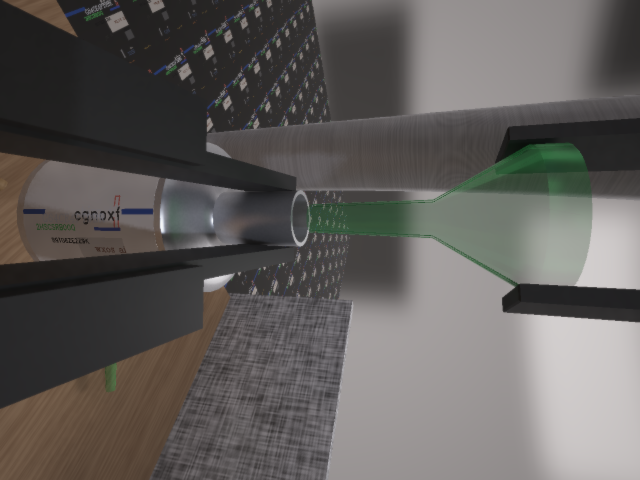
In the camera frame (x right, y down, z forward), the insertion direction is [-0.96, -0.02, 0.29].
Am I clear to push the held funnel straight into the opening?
Yes. It's lined up and straight, so push it straight in.
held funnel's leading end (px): (310, 218)
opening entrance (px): (301, 218)
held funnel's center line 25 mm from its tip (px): (371, 218)
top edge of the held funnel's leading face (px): (311, 204)
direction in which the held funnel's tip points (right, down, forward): [-0.96, -0.02, 0.29]
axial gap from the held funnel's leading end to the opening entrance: 4.3 mm
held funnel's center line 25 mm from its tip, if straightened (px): (371, 218)
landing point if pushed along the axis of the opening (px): (301, 218)
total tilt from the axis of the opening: 0 deg
